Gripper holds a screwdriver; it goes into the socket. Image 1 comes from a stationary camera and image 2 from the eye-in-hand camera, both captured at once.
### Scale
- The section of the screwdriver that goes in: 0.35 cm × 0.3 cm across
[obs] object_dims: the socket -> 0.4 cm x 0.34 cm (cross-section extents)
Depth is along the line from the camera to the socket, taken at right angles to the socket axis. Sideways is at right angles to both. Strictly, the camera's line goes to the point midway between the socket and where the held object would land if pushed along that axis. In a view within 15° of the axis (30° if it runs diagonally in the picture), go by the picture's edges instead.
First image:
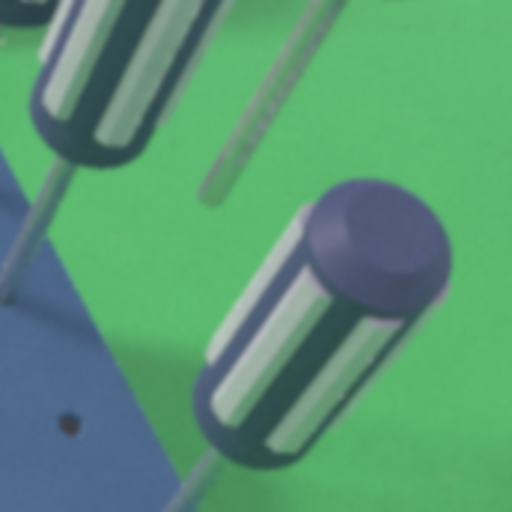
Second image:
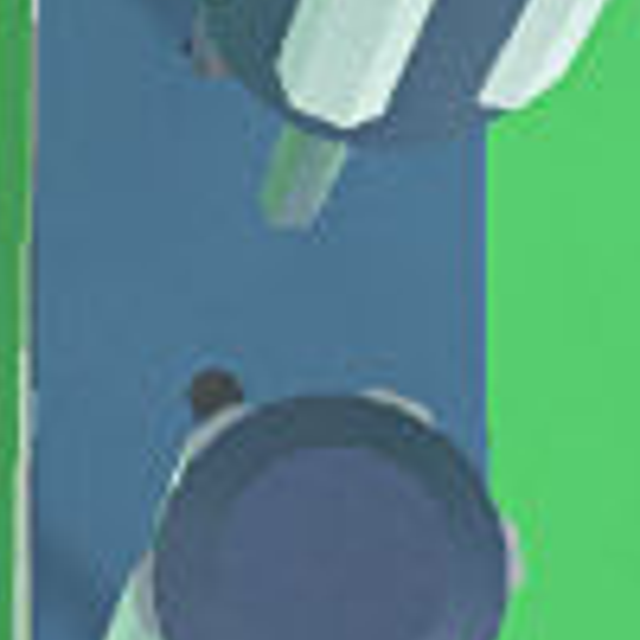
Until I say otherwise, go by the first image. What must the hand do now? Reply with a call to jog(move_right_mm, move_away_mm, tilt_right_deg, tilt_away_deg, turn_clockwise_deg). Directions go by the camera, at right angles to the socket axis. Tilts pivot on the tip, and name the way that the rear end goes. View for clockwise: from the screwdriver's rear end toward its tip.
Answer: jog(-0.1, 0.1, 0, 0, 0)
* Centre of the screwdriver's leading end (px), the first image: [209, 198]
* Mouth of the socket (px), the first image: [71, 424]
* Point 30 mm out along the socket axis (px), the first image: [131, 324]
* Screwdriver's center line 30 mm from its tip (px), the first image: [297, 53]
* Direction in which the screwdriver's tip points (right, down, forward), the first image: [-0.25, 0.40, 0.88]
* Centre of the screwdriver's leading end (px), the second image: [290, 200]
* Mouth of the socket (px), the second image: [214, 392]
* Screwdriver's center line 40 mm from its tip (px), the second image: [361, 22]
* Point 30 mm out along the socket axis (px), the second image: [247, 310]
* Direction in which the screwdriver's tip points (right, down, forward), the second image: [-0.06, 0.24, 0.97]
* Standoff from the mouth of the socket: 62 mm
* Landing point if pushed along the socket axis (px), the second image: [214, 390]
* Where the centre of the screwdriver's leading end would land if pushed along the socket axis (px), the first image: [71, 425]

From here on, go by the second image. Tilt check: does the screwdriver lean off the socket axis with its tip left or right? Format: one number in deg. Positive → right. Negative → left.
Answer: -0.1
